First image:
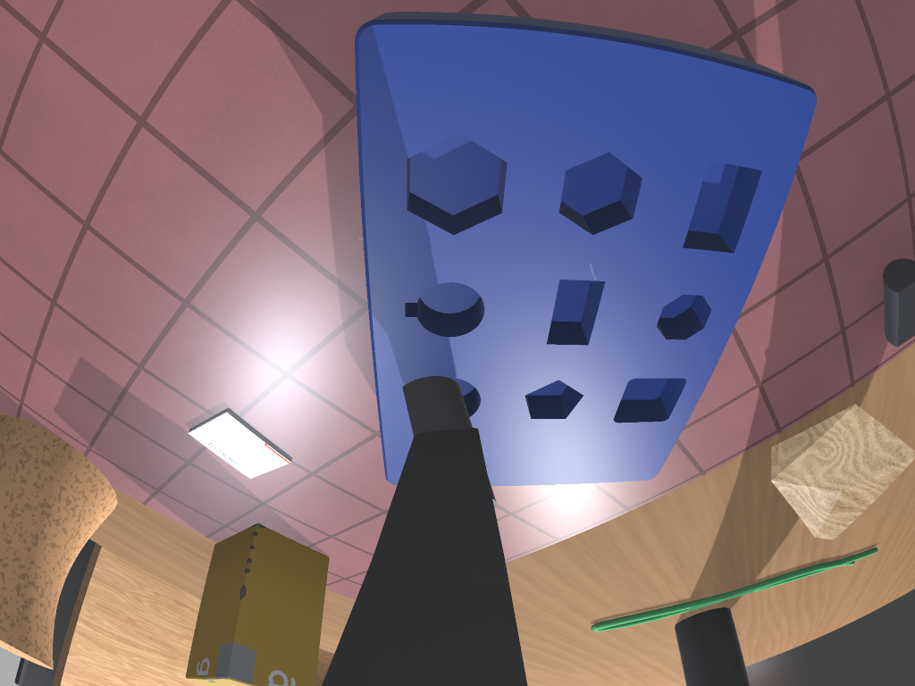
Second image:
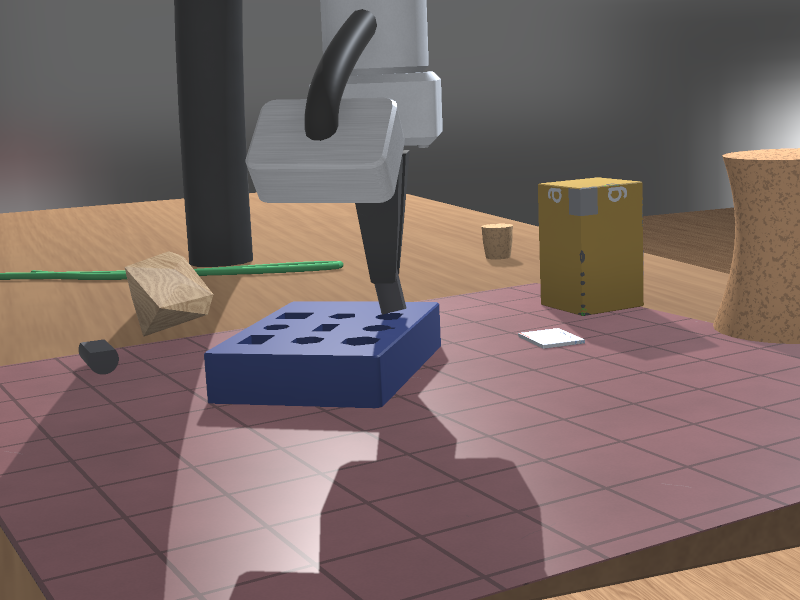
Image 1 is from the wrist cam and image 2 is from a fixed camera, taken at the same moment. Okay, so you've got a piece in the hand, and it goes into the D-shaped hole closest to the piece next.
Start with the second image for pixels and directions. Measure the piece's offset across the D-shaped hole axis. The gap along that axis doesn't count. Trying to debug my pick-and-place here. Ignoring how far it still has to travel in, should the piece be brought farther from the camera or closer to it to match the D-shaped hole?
Farther
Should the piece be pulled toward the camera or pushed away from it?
pushed
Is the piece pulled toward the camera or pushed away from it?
pulled
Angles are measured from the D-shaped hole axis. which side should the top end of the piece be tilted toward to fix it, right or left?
right
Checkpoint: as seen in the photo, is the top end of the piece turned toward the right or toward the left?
left
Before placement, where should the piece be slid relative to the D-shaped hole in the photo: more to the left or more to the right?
It should be slid more to the left.
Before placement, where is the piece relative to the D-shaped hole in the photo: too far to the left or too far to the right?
It's too far to the right.
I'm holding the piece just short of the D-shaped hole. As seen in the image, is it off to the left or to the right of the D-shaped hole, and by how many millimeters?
To the right, 2.9 mm
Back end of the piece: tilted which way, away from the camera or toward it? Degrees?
Away from the camera, 11°
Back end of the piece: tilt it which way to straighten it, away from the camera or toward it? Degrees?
Toward the camera, 11°
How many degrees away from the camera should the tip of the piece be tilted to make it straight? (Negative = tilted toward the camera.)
11°
